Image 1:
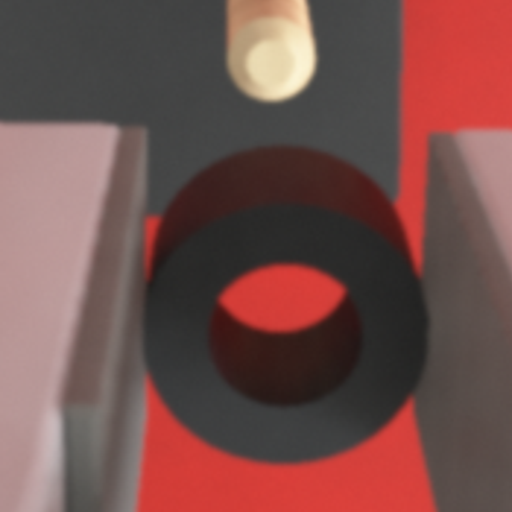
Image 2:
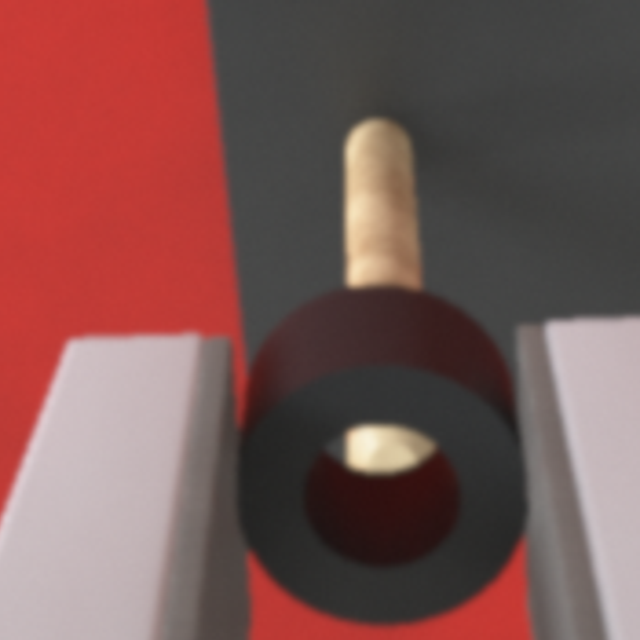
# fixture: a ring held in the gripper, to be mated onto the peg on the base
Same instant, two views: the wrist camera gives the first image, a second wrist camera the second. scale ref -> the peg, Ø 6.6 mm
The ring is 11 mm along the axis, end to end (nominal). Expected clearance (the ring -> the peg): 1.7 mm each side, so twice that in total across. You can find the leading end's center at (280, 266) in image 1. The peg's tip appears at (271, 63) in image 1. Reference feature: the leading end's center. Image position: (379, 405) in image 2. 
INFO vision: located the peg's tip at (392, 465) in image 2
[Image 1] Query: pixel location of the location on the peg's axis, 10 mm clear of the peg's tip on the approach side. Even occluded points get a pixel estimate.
(275, 104)
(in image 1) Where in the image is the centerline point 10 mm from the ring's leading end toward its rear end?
(284, 329)
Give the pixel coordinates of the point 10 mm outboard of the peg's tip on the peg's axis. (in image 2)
(395, 543)
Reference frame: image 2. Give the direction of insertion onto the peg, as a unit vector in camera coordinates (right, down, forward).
[0.04, -0.25, 0.97]
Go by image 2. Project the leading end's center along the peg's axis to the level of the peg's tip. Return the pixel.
(376, 325)
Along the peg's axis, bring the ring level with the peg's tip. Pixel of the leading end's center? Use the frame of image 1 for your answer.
(275, 207)
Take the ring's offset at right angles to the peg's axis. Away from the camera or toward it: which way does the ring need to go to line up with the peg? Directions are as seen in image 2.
away
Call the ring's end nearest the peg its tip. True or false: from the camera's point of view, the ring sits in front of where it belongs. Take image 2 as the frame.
True
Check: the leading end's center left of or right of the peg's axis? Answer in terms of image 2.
left
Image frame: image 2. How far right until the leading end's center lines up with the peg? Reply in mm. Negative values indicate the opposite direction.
0.8
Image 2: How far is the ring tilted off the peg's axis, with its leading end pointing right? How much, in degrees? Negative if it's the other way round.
0
